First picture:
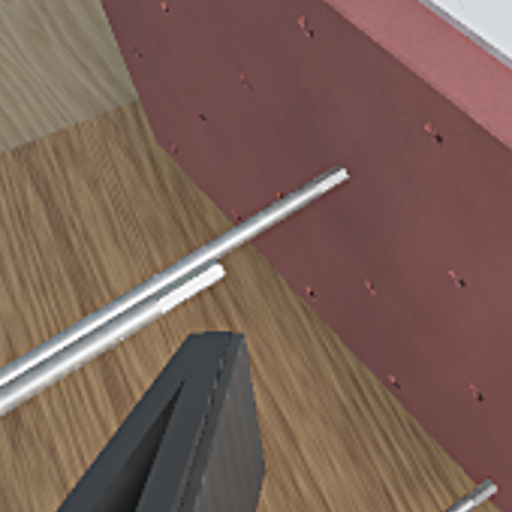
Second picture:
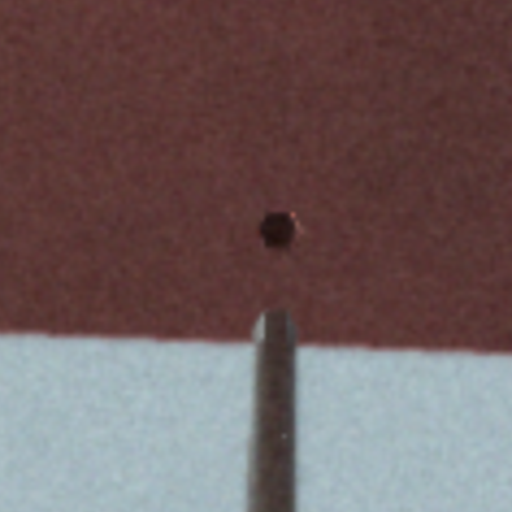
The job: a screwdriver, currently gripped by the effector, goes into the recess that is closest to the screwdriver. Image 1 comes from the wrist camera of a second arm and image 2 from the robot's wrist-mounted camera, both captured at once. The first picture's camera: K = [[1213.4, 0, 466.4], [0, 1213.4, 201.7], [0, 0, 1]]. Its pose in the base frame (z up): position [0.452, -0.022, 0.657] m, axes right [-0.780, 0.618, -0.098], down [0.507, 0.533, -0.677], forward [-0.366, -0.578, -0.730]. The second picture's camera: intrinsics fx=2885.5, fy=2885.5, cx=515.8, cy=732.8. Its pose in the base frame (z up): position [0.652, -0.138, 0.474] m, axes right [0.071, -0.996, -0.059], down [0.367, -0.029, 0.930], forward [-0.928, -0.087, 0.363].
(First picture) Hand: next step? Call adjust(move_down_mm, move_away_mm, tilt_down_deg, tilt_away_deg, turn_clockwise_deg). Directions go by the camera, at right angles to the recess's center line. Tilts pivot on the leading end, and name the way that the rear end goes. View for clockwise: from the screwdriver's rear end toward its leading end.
adjust(0.0, 0.0, 0, 0, 0)
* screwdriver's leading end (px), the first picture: [219, 266]
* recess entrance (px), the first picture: [434, 133]
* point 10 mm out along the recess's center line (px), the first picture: [381, 166]
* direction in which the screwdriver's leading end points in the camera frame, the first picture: [0.78, -0.51, 0.37]
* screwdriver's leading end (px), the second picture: [276, 327]
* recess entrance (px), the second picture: [278, 230]
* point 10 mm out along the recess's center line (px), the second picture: [278, 253]
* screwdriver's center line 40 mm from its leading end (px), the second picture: [271, 465]
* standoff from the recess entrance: 38 mm
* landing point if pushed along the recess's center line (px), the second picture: [278, 230]
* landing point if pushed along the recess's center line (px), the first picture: [434, 133]
